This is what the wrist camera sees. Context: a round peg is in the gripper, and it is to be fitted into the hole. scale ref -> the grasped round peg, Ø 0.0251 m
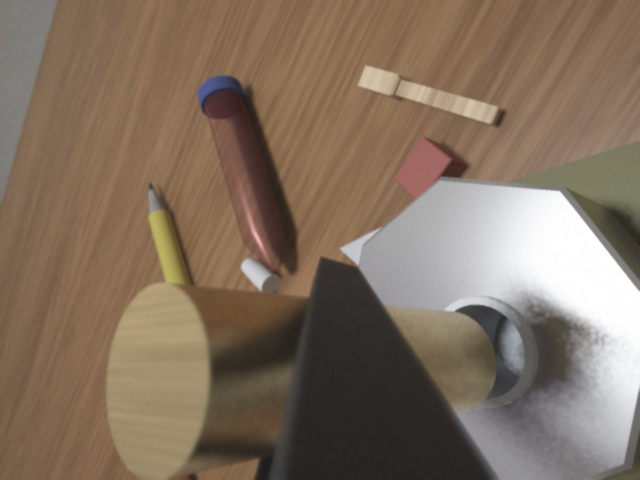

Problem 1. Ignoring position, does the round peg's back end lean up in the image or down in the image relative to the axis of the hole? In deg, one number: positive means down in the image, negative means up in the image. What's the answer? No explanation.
-3
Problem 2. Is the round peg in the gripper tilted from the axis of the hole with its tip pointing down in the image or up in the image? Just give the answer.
down
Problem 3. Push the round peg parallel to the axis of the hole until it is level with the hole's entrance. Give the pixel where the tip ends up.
(481, 354)
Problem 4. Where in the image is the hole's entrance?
(478, 350)
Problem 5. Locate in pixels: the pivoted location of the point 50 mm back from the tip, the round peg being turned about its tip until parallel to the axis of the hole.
(310, 386)
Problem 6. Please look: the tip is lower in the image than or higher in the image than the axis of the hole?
lower
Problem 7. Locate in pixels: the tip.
(448, 360)
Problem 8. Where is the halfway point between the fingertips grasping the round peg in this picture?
(312, 344)
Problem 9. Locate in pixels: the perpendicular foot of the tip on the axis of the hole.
(444, 356)
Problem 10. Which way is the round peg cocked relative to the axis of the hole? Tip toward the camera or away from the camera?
away
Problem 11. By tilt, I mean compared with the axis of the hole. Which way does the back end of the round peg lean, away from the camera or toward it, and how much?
Toward the camera, 3 degrees.
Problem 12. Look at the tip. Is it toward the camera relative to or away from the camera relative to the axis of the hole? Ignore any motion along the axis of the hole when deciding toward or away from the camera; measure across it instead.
toward
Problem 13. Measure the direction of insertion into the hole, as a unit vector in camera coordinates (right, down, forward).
[0.69, 0.10, 0.72]
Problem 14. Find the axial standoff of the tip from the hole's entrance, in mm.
19 mm
